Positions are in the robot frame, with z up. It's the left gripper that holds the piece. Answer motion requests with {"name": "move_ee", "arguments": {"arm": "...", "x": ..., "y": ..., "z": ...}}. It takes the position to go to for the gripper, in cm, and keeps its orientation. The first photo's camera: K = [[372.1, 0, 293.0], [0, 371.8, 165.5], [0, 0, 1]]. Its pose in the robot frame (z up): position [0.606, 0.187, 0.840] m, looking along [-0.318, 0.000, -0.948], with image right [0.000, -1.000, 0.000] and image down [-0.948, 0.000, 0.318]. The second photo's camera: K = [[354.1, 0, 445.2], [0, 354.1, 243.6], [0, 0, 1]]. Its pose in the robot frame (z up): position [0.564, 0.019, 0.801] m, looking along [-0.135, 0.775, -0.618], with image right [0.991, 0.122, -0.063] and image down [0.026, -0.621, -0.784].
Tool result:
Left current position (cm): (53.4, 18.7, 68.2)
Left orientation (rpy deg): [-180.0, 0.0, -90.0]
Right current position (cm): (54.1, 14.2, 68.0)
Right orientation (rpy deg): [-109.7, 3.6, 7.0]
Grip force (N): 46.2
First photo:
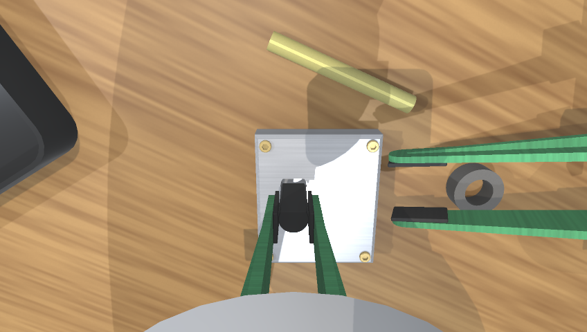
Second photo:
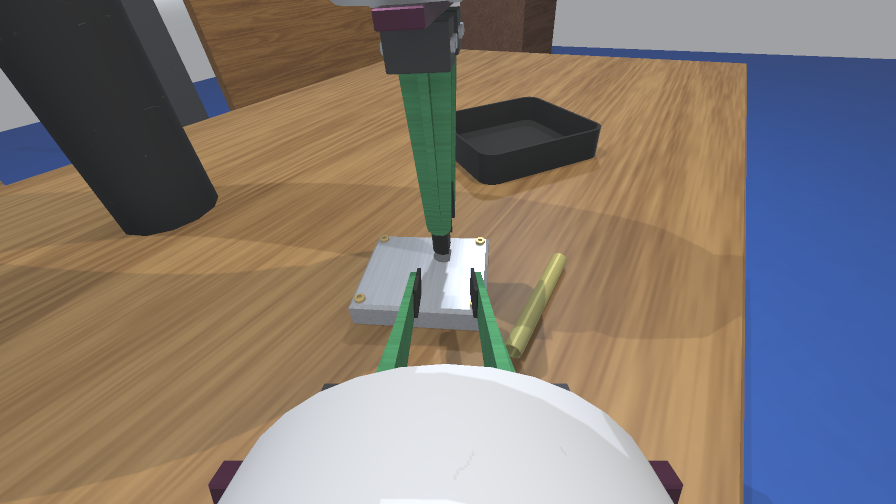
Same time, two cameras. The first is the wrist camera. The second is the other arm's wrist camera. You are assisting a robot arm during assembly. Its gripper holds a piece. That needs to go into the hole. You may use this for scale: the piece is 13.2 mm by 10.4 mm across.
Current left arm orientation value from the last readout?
[-180.0, 0.0, -90.0]
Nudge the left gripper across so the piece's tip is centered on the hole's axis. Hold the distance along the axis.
{"name": "move_ee", "arguments": {"arm": "left", "x": 53.4, "y": 18.7, "z": 68.2}}
